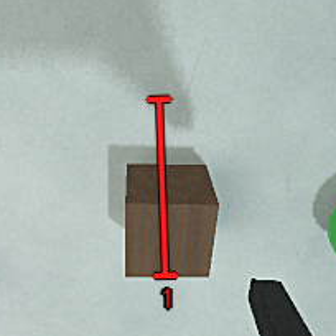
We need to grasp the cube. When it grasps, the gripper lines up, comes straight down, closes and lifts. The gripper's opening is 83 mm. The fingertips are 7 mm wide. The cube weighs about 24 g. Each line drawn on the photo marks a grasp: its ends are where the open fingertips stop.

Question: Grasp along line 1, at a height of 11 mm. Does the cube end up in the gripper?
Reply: Yes
